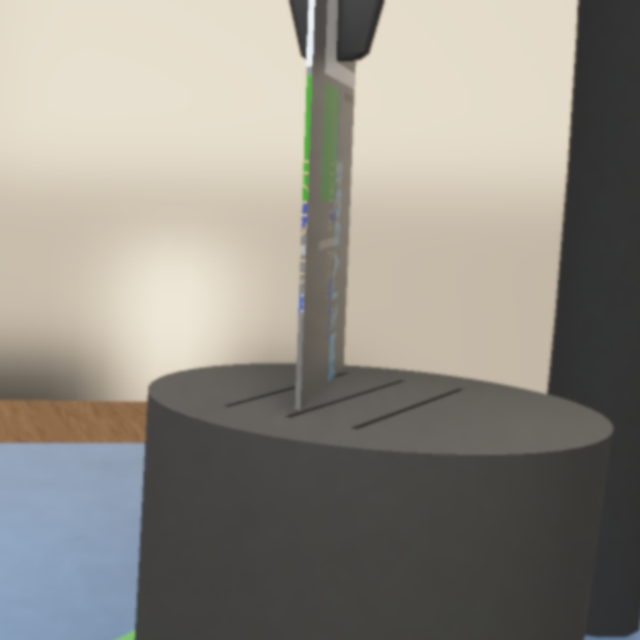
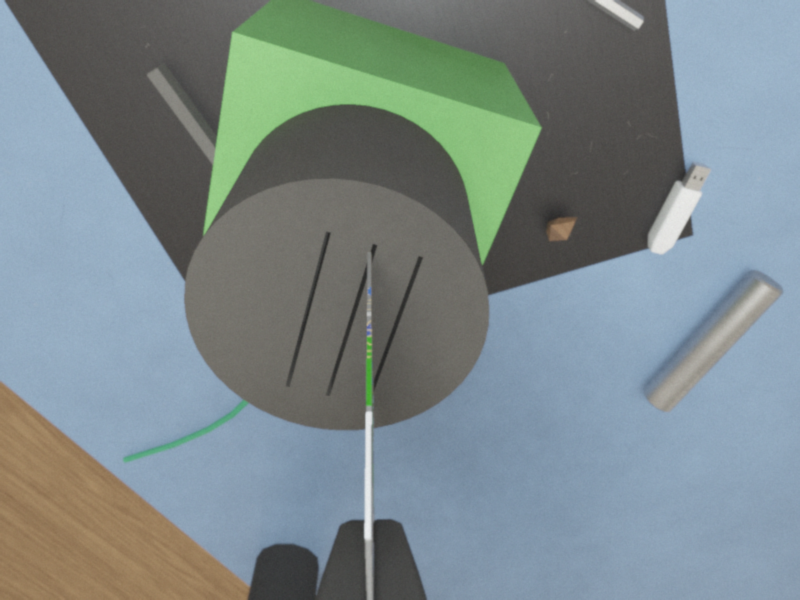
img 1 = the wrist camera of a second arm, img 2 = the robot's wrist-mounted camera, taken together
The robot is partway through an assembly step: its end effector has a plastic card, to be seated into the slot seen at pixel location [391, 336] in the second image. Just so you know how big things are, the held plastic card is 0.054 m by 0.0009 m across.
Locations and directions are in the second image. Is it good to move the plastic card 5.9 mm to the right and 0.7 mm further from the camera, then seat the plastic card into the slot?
Not yet. Swing the plastic card's tail end 2.5 deg to the left, pivoting on its tip. Roll it 16.1 deg clockwise, as seen from its tail end. Then make that move, and push it straight in.
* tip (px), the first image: (322, 386)
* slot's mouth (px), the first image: (293, 387)
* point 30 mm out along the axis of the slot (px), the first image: (304, 239)
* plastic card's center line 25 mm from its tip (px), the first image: (326, 261)
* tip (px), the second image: (370, 335)
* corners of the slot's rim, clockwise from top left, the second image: (417, 259), (422, 260), (369, 402), (365, 401)
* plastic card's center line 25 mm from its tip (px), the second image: (370, 395)
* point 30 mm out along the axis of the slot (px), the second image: (389, 409)
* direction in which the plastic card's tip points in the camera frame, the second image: [-0.04, -0.55, 0.84]
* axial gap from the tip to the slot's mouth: 1.1 mm
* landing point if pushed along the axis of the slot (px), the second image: (371, 333)
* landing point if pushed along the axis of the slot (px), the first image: (321, 391)
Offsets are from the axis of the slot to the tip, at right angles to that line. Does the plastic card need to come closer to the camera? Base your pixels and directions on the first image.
No.
